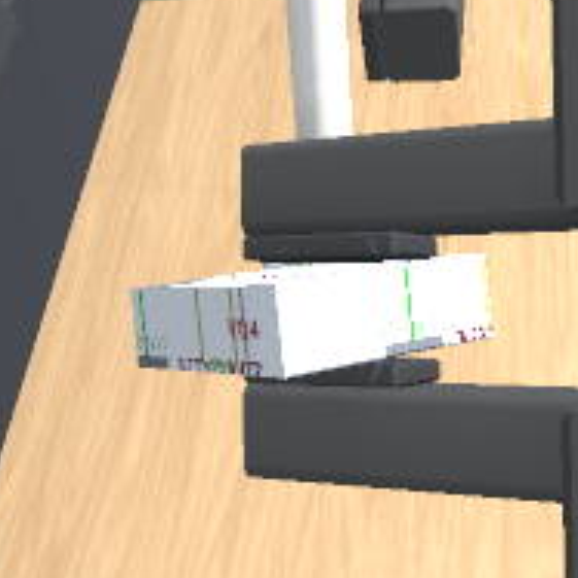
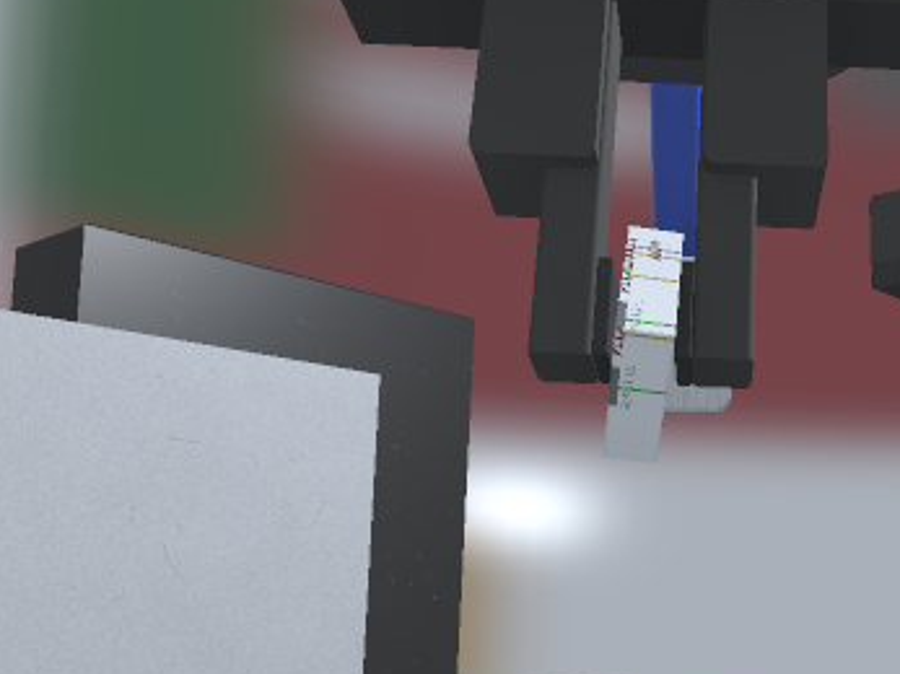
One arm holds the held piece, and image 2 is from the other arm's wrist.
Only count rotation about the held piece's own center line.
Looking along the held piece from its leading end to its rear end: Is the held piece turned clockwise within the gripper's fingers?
yes

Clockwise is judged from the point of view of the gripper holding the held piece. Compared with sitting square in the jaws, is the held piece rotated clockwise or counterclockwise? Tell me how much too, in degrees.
7 degrees counterclockwise

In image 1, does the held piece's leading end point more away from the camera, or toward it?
away

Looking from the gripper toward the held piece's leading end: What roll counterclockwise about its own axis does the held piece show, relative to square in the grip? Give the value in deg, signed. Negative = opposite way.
7
